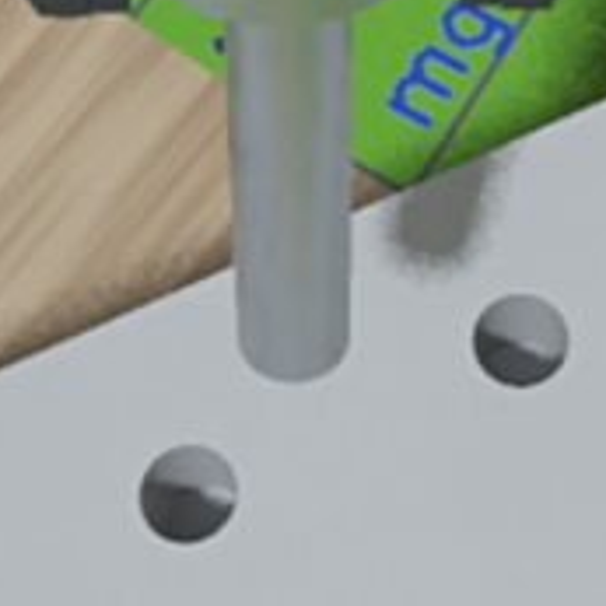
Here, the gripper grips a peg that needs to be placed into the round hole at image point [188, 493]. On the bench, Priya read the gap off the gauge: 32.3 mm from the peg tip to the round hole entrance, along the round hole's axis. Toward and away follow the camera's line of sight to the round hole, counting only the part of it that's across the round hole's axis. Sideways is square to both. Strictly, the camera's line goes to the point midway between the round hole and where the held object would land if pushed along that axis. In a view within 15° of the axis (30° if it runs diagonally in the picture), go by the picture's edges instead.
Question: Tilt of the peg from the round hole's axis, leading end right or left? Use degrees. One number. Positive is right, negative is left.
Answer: -10

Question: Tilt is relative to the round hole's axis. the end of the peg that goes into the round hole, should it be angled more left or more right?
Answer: right

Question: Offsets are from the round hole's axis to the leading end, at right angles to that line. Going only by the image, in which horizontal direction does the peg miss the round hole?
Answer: Rightward

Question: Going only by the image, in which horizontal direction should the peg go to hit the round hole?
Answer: Leftward

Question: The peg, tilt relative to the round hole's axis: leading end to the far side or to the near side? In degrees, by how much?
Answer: 14° to the near side

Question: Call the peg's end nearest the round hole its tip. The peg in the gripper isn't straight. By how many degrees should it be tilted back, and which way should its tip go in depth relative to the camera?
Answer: 14°, tip away from the camera

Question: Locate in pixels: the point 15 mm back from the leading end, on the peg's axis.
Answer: (290, 191)

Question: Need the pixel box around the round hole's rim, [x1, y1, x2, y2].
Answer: [138, 444, 238, 544]

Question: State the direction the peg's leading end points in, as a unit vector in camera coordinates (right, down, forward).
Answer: [-0.02, 0.75, 0.66]

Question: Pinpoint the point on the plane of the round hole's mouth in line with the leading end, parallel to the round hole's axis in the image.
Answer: (336, 490)

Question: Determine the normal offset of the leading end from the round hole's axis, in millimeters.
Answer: 11.0
